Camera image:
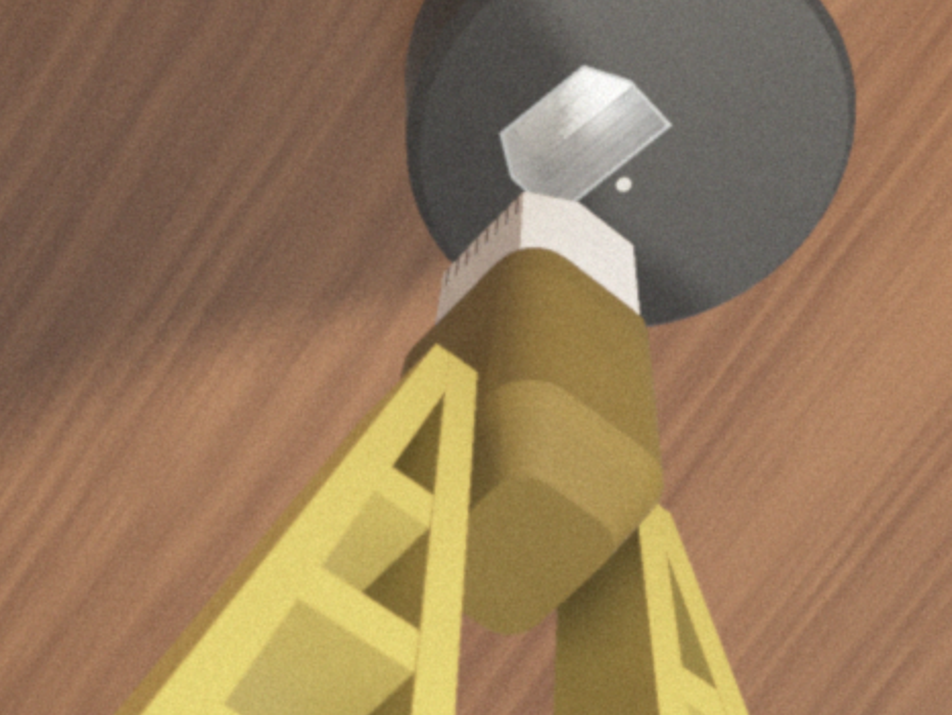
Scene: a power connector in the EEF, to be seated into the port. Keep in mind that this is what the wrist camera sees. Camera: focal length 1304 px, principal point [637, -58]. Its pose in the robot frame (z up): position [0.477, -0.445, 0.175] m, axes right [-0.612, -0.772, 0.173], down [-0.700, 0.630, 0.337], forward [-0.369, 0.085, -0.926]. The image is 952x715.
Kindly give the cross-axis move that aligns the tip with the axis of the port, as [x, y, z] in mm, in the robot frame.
[-5.7, -7.2, 0.0]
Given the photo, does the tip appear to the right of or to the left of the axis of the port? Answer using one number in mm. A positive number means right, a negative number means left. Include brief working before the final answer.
Tip at [529, 266], port at [577, 136]
Gap along the axis ≈ 29.0 mm
Pushed straight in, it lands at [508, 142]
Its miss has a component of 68.6 px left
Scale that way ≈ 7.56 px/mm
Offset = 68.6 / 7.56 = 9.1 mm
So: -9.1
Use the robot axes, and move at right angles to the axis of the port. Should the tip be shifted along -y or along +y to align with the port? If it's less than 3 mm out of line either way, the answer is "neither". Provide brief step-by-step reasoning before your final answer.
Move right ≈ 9.1 mm, along [-0.48, -0.88, 0.00]
Move to the far side ≈ 1.5 mm, along [-0.88, 0.48, 0.00]
y: 9.1 × -0.88 + 1.5 × 0.48 = -7.3 mm
So: -y
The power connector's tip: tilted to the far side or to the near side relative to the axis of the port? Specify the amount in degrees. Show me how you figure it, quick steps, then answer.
If it were straight, the power connector would be seen about 34° from end-on
It's seen about 32° from end-on
Its tail end leans 34 - 32 = 2° to the near side, so its tip points to the far side
So: 2 degrees to the far side
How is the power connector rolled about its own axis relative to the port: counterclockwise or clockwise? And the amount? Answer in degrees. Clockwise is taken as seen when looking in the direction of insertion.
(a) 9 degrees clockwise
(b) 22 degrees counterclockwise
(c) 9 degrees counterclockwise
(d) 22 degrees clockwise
c
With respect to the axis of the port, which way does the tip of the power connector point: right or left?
Right
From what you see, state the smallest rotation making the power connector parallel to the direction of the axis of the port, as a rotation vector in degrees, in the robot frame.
[4, -6, 0]
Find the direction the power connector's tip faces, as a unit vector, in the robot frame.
[-0.10, -0.07, -0.99]
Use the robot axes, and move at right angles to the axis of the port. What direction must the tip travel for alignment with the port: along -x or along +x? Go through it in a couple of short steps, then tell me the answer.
Move right ≈ 9.1 mm, along [-0.48, -0.88, 0.00]
Move to the far side ≈ 1.5 mm, along [-0.88, 0.48, 0.00]
x: 9.1 × -0.48 + 1.5 × -0.88 = -5.7 mm
So: -x
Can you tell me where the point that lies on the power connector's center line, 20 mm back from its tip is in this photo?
[524, 378]
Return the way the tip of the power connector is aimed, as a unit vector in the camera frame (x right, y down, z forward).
[-0.05, -0.31, 0.95]
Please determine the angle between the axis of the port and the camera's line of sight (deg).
29
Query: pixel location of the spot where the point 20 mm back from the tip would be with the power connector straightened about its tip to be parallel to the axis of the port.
[549, 382]
